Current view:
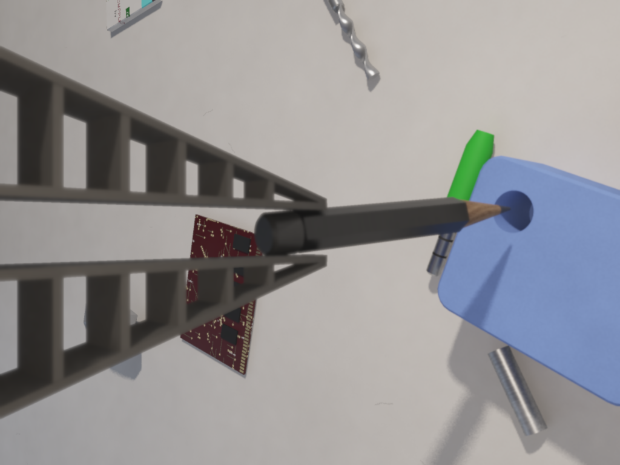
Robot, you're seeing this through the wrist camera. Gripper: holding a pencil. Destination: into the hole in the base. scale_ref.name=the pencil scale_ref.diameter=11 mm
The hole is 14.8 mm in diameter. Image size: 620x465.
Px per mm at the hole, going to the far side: 2.8
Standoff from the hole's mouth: 11.2 mm
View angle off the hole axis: 25 degrees
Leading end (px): (509, 208)
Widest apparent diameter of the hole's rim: 43 px
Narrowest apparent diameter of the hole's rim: 40 px
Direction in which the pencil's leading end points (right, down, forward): [0.83, -0.09, 0.56]
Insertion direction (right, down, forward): [0.69, 0.00, 0.72]
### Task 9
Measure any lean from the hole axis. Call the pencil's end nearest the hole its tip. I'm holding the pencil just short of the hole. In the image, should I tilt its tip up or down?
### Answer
Down
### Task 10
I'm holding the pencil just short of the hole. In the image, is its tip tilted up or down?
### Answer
Up
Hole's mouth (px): (512, 211)
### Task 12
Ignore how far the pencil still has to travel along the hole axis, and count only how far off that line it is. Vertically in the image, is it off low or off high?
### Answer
High
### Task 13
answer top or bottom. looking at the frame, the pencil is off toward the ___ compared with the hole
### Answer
top
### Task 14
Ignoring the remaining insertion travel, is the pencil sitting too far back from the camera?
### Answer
No.
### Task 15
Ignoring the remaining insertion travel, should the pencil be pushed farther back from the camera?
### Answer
Yes.
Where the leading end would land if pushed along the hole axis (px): (524, 209)
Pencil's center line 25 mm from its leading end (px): (456, 214)
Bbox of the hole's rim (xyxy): [493, 190, 533, 232]
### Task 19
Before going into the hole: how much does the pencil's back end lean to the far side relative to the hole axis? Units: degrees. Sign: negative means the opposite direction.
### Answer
12
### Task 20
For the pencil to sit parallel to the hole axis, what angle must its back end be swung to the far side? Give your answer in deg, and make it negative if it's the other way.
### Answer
-12
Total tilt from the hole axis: 13 degrees
